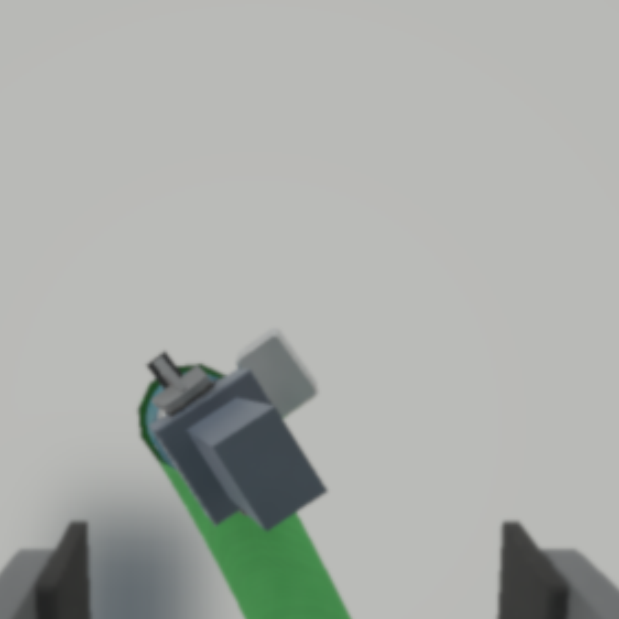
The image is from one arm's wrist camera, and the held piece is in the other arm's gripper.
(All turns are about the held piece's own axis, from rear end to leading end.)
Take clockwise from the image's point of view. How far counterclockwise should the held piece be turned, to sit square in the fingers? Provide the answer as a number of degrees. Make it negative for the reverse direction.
4
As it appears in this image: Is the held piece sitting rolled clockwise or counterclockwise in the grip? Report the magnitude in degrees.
Clockwise, 4°
